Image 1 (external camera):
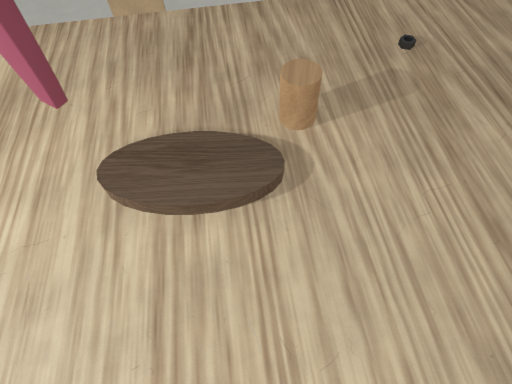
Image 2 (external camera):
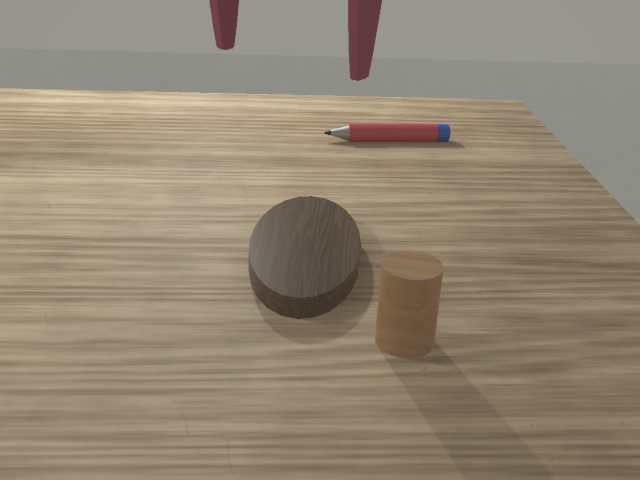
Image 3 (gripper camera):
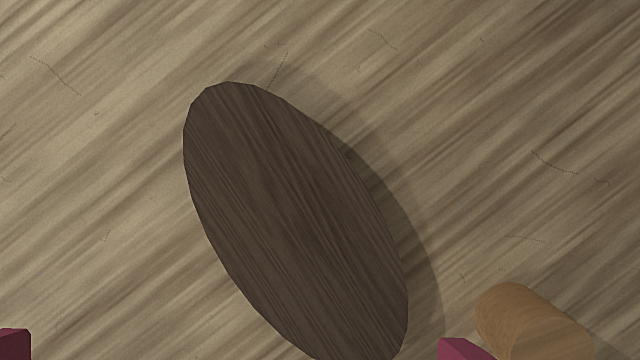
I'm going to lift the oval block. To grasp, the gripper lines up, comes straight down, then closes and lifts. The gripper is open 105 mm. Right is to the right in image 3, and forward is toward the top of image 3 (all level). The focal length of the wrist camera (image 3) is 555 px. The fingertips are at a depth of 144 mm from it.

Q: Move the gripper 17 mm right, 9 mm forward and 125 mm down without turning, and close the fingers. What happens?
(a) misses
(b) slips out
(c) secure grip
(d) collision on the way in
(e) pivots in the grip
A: a
